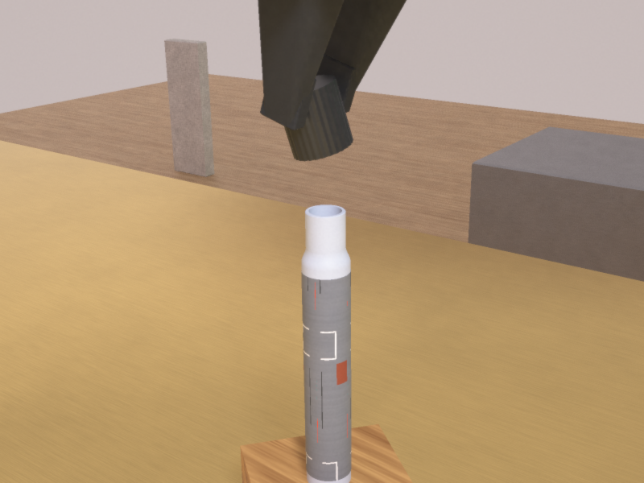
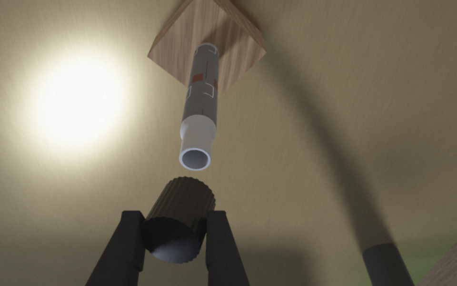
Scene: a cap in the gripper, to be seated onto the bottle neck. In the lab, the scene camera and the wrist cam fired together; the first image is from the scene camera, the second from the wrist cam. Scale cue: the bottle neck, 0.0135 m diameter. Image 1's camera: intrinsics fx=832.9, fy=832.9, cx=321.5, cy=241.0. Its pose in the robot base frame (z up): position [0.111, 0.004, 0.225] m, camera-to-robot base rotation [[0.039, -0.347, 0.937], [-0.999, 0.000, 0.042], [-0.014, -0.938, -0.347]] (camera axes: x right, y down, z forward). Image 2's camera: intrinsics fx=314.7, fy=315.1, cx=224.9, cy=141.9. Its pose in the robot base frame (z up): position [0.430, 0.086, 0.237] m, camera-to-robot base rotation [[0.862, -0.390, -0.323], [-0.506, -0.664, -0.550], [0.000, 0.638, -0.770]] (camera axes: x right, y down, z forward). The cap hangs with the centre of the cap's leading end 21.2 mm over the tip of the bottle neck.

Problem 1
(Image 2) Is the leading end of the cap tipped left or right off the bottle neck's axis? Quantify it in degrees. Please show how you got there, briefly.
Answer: Leading end at [189, 198]
20 mm back along its center line: [170, 238]
If it were straight, that would be at [184, 247]
The difference has a component of 14.0 px left
At about 3.16 px/mm, that's 14.0 / 3.16 = 4.4 mm
Its tail end leans asin(4.4 / 20) = 13° that way, so its leading end points right
Answer: 13° right

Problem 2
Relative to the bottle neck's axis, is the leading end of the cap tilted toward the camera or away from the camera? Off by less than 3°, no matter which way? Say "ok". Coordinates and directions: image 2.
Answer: Away
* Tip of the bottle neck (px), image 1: [325, 210]
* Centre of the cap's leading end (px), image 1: [323, 148]
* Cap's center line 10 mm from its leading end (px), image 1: [314, 119]
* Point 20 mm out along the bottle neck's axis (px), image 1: [324, 151]
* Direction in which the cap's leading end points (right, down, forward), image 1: [0.28, 0.88, 0.39]
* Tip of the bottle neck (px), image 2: [195, 159]
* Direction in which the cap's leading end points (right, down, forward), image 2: [0.20, -0.47, 0.86]
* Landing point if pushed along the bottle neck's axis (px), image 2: [193, 159]
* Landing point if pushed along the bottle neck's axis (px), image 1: [324, 211]
